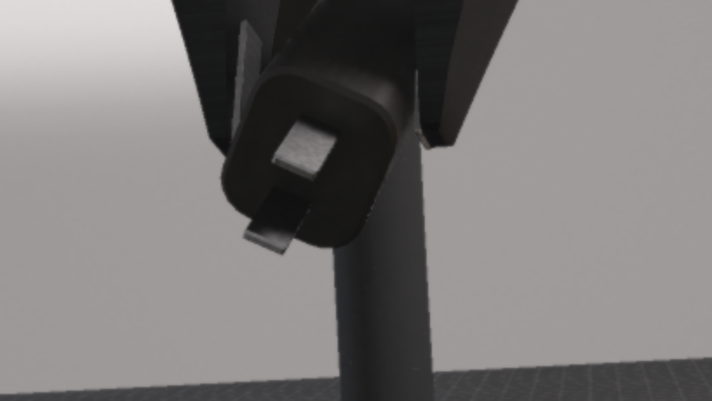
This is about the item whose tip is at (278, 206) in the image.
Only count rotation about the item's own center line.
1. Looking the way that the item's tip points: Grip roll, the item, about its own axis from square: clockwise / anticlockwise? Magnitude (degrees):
anticlockwise, 29.7°

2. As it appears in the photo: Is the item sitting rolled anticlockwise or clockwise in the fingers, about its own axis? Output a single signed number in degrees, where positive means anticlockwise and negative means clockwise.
-29.7
